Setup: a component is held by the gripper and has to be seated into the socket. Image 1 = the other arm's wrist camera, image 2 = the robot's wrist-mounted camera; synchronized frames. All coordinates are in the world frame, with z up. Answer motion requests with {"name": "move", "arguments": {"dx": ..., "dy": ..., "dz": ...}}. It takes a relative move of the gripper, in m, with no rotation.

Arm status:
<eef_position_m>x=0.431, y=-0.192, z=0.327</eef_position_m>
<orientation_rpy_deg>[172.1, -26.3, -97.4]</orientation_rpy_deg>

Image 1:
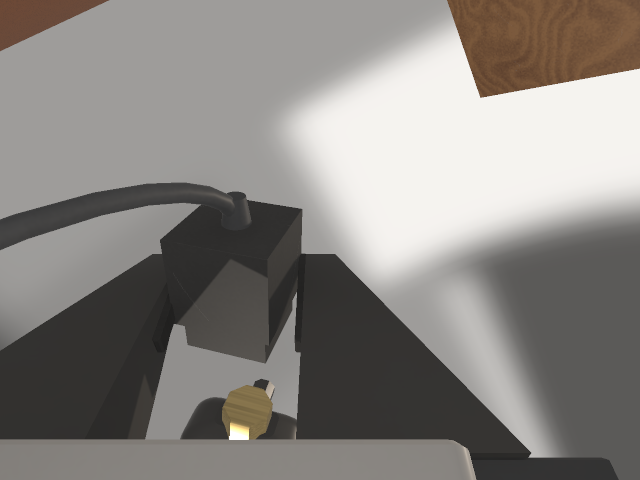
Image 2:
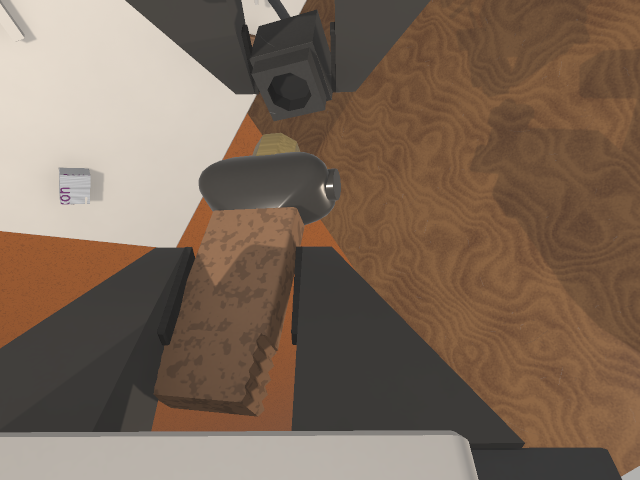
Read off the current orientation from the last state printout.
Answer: [172.1, -26.3, -97.4]
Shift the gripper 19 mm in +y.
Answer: {"name": "move", "arguments": {"dx": 0.000, "dy": 0.019, "dz": 0.000}}
